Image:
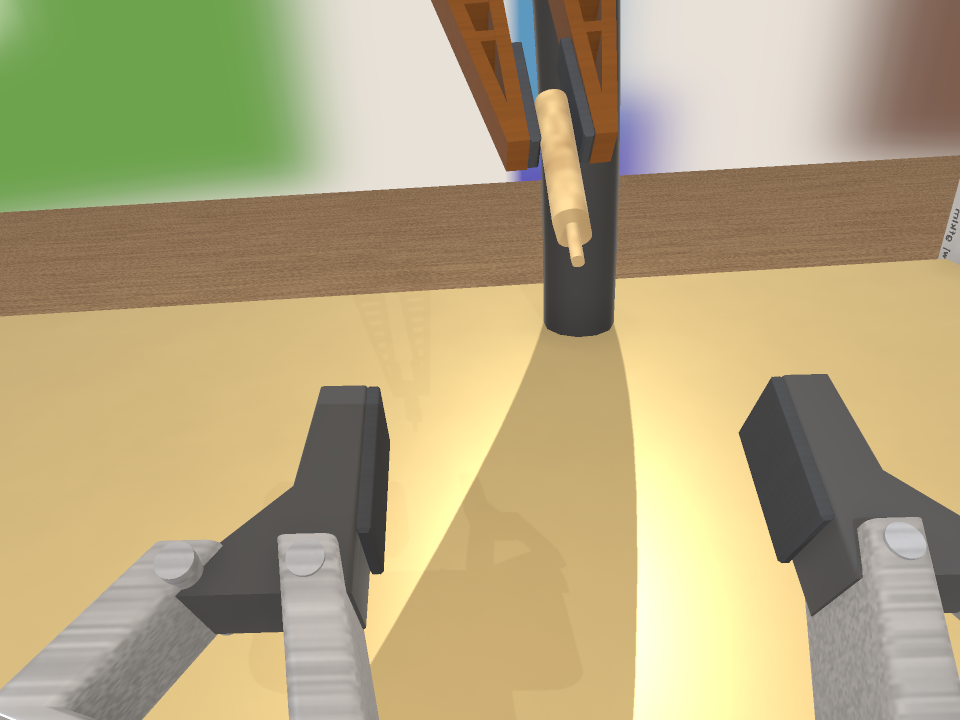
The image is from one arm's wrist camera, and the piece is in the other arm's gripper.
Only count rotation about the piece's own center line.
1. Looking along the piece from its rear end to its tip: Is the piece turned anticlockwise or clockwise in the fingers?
Clockwise
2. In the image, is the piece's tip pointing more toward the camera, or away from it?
Toward
